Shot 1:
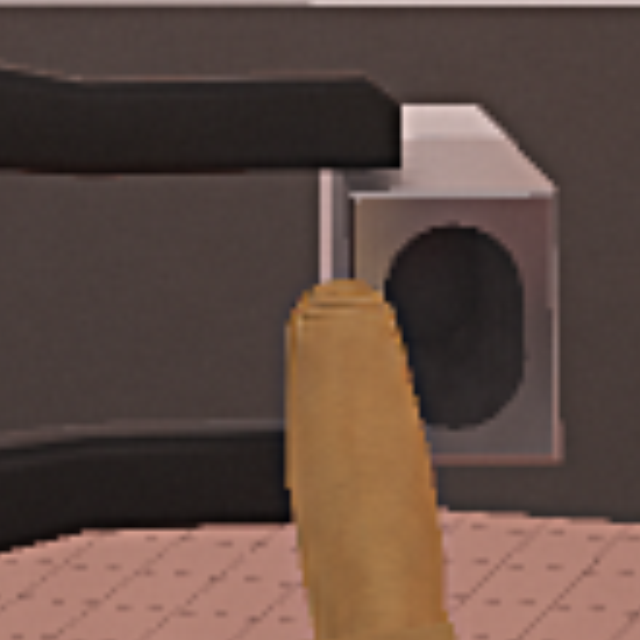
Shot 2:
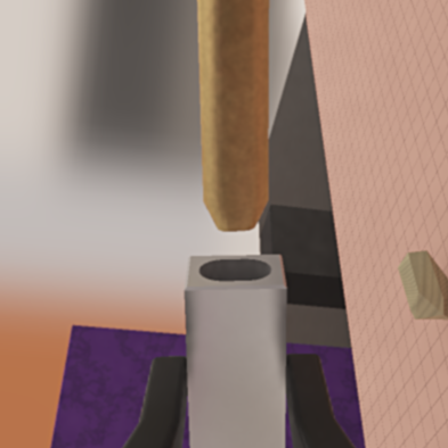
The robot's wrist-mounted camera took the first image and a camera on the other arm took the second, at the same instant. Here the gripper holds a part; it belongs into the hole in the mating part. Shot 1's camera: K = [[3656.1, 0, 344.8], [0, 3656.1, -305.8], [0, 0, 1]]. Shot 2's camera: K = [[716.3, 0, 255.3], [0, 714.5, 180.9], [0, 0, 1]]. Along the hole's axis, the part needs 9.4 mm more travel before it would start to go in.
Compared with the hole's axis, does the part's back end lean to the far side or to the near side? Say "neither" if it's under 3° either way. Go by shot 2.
neither
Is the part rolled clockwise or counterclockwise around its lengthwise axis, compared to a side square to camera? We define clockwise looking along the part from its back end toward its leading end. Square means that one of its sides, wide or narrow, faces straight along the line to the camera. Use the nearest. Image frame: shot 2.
counterclockwise
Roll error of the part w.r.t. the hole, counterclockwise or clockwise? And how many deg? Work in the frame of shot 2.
7.4° counterclockwise
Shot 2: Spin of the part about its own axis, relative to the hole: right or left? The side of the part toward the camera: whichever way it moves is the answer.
right
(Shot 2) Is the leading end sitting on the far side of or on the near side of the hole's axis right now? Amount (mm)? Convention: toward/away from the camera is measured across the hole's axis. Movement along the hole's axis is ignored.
6.0 mm to the near side
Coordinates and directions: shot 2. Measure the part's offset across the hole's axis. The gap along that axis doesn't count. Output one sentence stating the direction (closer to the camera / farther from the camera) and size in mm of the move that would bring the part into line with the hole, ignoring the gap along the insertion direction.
Move it 6.0 mm farther from the camera.
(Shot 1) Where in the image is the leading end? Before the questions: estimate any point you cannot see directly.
(346, 357)
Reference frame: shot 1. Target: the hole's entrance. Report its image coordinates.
(454, 327)
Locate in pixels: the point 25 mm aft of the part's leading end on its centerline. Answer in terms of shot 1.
(356, 435)
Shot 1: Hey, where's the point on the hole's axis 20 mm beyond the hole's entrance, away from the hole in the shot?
(479, 380)
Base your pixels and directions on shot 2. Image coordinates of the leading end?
(236, 226)
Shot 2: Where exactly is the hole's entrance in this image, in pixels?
(235, 269)
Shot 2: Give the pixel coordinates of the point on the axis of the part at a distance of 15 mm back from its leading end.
(234, 120)
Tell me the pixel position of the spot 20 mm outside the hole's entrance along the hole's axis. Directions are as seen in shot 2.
(233, 140)
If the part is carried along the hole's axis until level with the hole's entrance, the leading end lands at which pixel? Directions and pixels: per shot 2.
(236, 288)
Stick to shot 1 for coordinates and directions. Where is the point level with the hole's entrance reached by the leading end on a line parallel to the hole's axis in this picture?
(341, 333)
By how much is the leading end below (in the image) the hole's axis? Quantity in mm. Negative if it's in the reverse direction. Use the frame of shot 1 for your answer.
0.3
